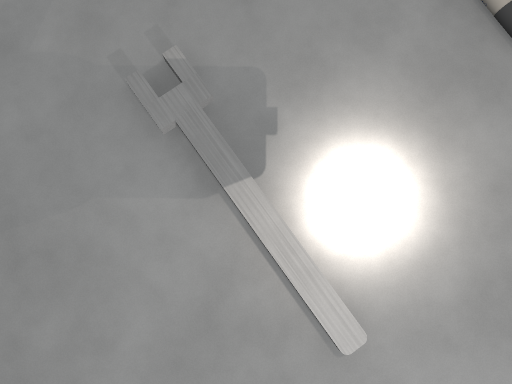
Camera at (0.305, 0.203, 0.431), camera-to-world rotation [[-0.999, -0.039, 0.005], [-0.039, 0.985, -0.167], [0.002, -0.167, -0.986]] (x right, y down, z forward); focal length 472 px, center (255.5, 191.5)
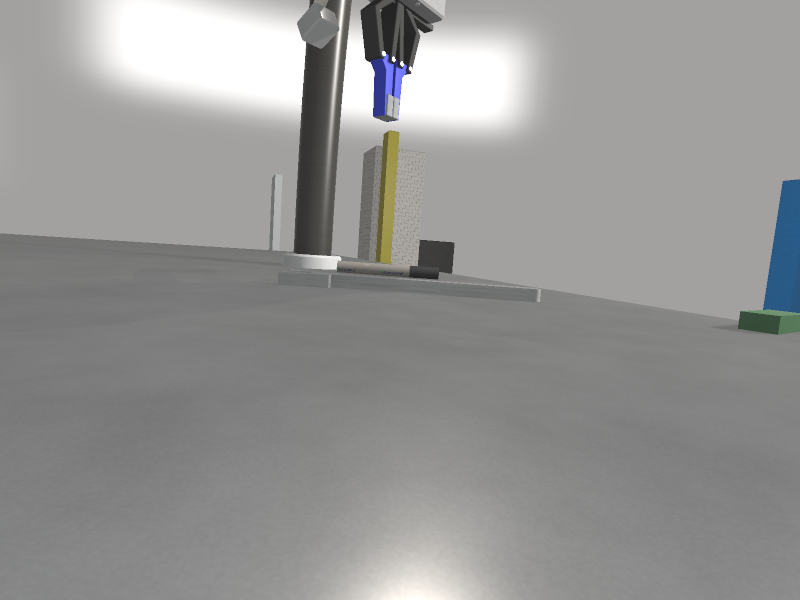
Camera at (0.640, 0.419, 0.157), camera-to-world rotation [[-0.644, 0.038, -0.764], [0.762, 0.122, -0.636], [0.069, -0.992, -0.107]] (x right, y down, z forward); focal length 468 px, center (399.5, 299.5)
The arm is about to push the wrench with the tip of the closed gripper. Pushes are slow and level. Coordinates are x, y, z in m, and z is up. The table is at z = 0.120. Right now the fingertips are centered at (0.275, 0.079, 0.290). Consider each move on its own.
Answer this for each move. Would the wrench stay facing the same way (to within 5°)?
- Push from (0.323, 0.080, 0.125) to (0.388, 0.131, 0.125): No.
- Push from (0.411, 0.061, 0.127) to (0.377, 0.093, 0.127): Yes.
